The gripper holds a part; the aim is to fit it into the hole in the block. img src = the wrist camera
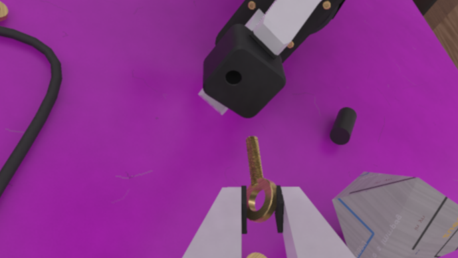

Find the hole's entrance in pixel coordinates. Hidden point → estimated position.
(233, 77)

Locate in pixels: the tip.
(251, 139)

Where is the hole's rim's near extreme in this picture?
(232, 70)

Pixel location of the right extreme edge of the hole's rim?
(241, 77)

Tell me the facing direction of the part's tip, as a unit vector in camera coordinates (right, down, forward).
[-0.15, -0.87, 0.47]

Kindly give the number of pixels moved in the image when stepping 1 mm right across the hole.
2.9

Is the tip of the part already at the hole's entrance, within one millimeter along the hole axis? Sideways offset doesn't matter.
Yes

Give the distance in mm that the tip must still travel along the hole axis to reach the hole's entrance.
0.7 mm

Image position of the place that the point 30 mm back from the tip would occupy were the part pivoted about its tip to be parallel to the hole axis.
(257, 194)

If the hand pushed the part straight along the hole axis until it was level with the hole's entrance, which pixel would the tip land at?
(251, 138)

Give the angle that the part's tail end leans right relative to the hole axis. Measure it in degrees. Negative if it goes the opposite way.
1

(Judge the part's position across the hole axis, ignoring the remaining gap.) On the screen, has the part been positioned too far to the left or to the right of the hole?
It has been positioned too far to the right.

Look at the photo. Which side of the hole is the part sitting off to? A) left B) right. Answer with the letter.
B

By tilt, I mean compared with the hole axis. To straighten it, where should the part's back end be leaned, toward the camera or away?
It should be leaned toward the camera.

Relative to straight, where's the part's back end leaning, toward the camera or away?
It's leaning away from the camera.

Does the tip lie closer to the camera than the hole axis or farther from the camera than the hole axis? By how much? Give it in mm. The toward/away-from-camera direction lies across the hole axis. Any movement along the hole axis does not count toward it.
Farther, 27.6 mm

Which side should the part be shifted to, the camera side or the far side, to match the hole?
The camera side, 27.6 mm.
